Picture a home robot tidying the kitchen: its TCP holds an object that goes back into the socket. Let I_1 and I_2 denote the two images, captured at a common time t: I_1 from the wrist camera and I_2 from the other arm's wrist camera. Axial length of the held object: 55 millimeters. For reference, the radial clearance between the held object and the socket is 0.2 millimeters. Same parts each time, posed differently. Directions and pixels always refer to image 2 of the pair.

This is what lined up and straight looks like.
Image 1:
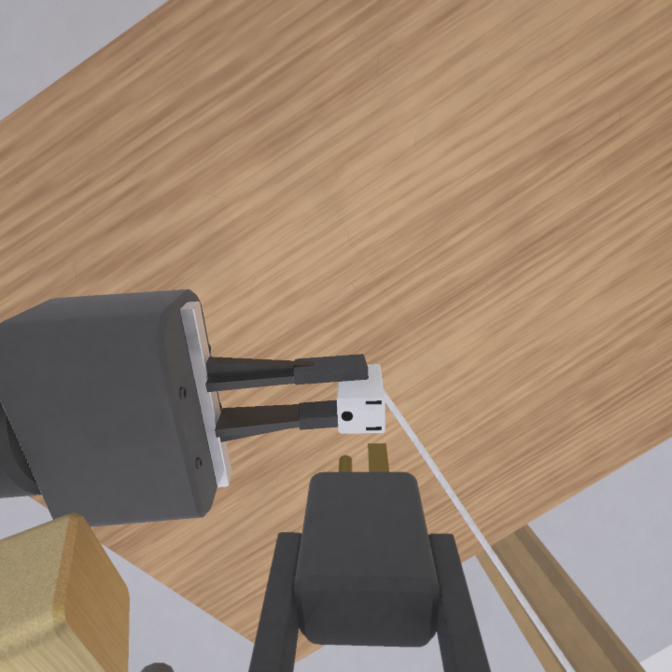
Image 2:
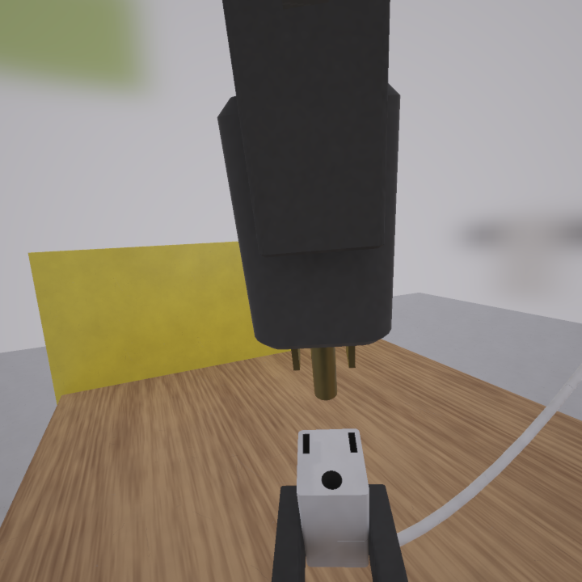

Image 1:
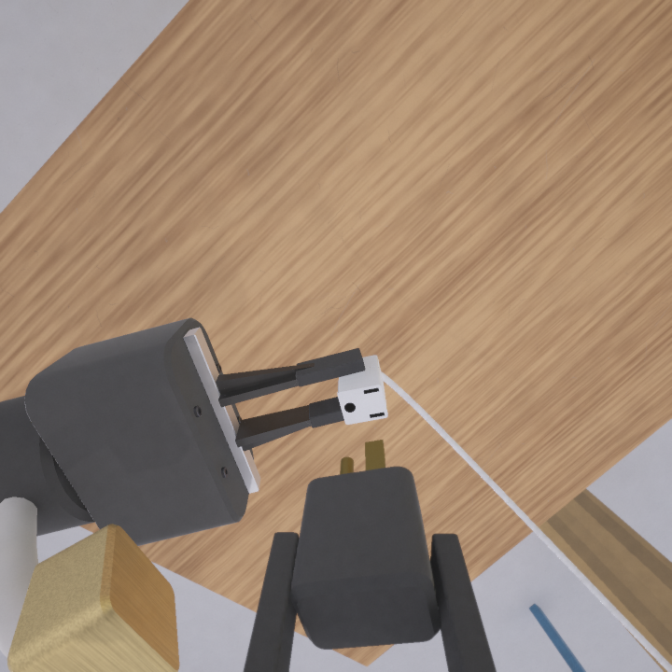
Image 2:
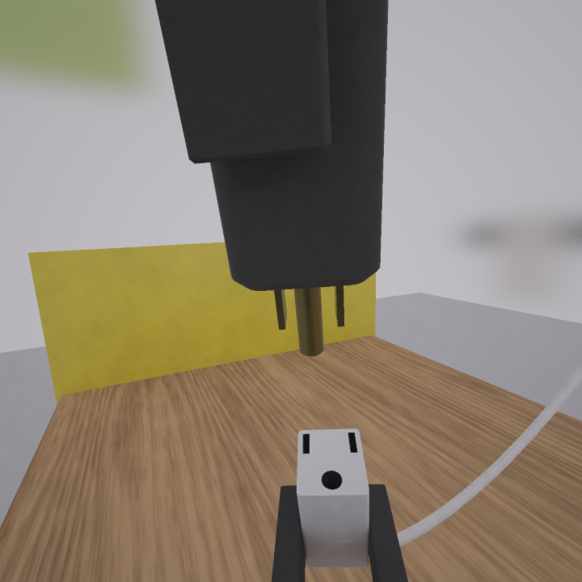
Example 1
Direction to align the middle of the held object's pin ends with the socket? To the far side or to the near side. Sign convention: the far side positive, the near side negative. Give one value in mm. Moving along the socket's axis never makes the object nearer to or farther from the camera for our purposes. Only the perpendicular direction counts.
0.0
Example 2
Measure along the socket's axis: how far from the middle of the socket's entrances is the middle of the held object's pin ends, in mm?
38.7 mm

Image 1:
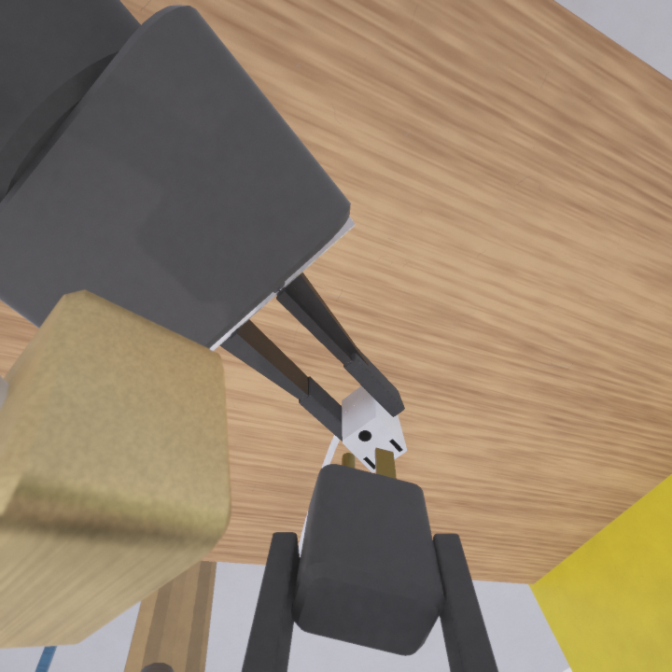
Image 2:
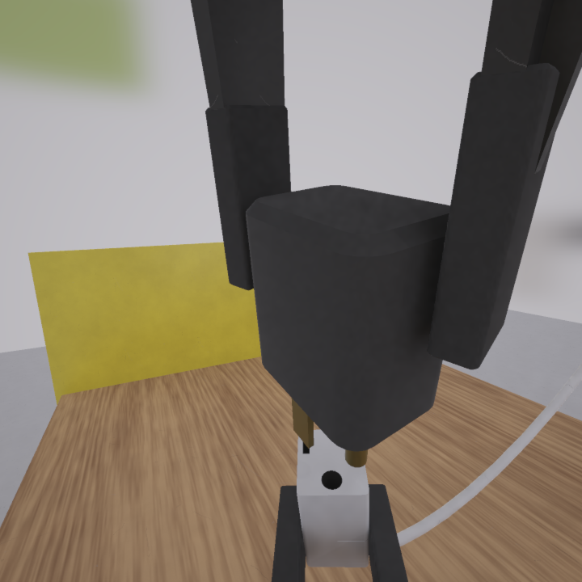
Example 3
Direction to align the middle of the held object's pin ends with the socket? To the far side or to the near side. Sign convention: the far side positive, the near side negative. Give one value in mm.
4.6
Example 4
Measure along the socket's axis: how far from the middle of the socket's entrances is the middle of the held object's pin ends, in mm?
12.0 mm
